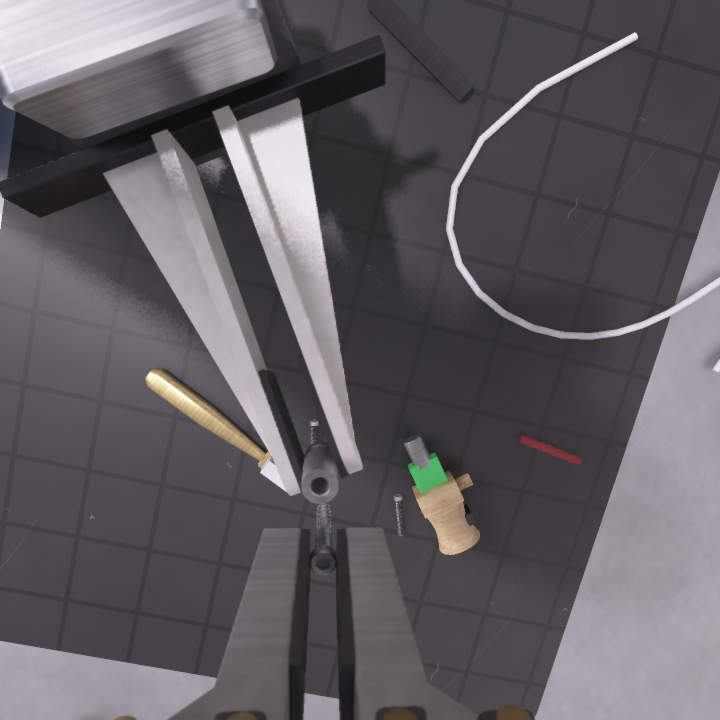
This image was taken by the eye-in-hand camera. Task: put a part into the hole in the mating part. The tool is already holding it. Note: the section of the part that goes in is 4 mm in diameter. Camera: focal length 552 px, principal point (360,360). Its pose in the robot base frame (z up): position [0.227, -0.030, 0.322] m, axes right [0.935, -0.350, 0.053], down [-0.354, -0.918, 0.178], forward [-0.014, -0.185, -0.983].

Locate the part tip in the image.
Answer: (323,509)
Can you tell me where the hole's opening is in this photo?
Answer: (319,486)
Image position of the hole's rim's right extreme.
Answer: (329,486)
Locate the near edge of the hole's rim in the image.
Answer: (320,477)
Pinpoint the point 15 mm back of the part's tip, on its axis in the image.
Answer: (323,537)
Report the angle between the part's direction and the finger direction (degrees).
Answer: 0
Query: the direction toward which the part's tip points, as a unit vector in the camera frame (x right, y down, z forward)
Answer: [-0.06, -0.20, 0.98]
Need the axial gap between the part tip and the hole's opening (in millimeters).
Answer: 2
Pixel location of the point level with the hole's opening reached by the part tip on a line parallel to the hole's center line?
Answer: (323,505)
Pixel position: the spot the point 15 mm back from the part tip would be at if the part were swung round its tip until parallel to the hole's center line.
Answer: (323,537)
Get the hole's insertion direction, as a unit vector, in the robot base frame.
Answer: [0.00, 0.02, -1.00]
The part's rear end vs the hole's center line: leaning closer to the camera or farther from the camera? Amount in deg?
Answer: 0°
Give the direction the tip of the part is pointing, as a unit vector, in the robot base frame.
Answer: [0.00, 0.02, -1.00]
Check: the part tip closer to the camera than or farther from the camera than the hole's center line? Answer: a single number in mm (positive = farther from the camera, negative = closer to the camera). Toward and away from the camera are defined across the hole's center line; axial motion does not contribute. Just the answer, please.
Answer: 6
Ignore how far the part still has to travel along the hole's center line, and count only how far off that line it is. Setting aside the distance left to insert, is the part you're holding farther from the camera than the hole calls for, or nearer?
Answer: Farther
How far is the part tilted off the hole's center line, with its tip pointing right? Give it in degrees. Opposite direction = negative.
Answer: 0
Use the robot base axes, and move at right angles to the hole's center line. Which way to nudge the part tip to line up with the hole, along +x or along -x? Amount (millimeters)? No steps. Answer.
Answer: 1 mm +x
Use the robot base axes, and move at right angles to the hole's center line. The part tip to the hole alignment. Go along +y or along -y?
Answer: +y
